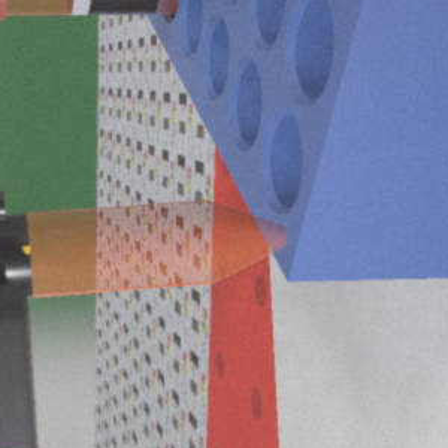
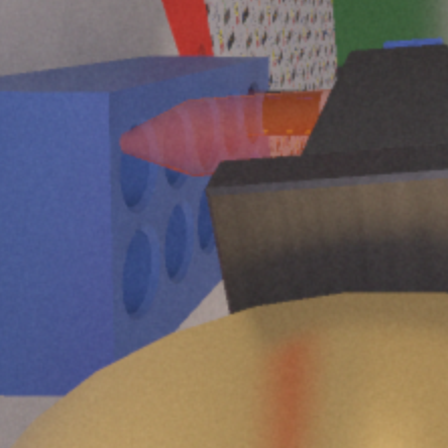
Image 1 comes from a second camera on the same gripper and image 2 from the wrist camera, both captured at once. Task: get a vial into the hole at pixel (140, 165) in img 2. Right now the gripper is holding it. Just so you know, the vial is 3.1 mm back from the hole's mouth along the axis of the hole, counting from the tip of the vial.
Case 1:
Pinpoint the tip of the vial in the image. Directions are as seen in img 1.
(283, 235)

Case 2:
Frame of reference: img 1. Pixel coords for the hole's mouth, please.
(280, 161)

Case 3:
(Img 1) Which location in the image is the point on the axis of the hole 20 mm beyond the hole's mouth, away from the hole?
(197, 162)

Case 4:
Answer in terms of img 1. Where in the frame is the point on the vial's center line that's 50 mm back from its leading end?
(63, 252)

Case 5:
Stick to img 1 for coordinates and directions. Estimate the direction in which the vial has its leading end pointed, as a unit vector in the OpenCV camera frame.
[1.00, -0.08, 0.00]

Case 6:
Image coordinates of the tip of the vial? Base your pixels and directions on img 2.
(124, 143)

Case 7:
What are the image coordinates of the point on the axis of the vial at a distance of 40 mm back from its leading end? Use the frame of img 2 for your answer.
(284, 130)

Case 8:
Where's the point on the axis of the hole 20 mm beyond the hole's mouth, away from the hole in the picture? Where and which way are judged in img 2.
(213, 166)

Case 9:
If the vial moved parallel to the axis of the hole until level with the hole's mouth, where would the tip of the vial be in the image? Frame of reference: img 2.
(111, 142)

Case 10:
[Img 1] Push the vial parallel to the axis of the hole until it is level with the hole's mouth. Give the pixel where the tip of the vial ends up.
(297, 235)

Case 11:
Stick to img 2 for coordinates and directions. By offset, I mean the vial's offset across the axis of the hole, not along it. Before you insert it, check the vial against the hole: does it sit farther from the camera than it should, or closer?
Closer

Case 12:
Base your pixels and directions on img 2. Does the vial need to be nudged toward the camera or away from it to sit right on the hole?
Away from it

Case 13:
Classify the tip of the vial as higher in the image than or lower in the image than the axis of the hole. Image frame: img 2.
Higher

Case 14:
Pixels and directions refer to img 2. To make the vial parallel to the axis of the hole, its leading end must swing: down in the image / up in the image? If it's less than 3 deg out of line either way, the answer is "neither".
Up

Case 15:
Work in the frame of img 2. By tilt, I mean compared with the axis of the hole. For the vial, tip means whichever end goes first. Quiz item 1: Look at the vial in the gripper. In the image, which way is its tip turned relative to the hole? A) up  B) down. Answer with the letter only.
B
